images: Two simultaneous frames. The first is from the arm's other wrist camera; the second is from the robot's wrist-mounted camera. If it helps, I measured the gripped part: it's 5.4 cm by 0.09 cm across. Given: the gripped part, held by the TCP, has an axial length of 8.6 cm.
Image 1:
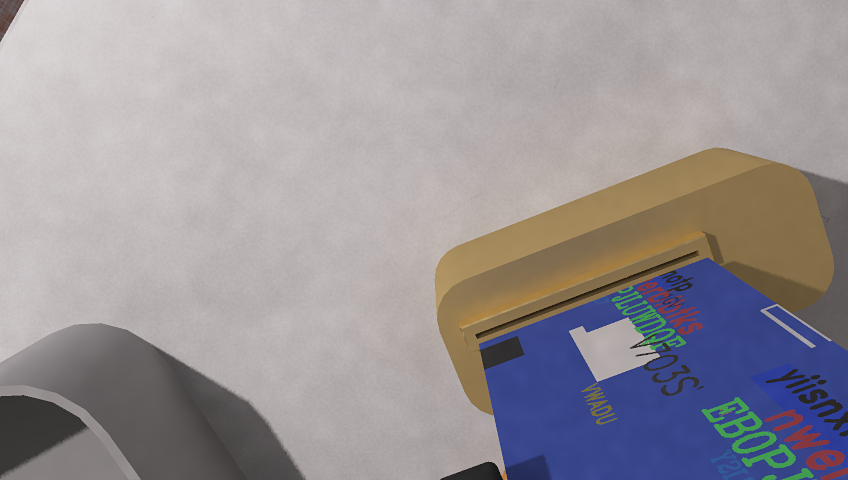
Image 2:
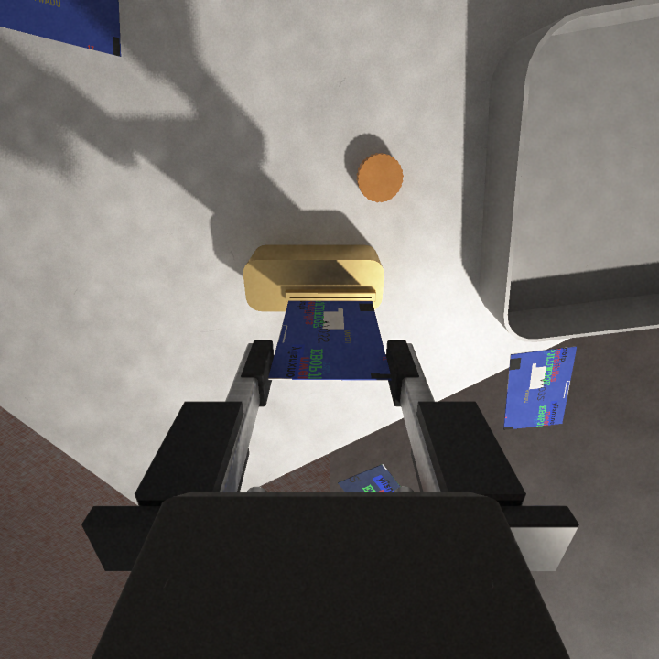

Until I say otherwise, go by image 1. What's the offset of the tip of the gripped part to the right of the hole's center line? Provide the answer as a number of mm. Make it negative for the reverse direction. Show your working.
Leading end at (592, 302), hole at (586, 295)
Gap along the axis ≈ 6.2 mm
Pushed straight in, it lands at (586, 294)
Its miss has a component of 0.5 px to the right
Scale that way ≈ 4.33 px/mm
Offset = 0.5 / 4.33 = 0.1 mm
Answer: +0.1
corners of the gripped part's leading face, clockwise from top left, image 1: (484, 341), (701, 259), (702, 263), (485, 344)
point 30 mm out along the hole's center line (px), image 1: (617, 338)
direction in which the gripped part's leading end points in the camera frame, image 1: [-0.01, -0.21, 0.98]
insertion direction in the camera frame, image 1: [0.00, -0.21, 0.98]
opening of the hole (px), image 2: (330, 297)
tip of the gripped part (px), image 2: (330, 301)
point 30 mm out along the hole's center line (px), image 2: (330, 317)
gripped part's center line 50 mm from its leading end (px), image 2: (330, 339)
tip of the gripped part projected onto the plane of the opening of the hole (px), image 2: (330, 297)
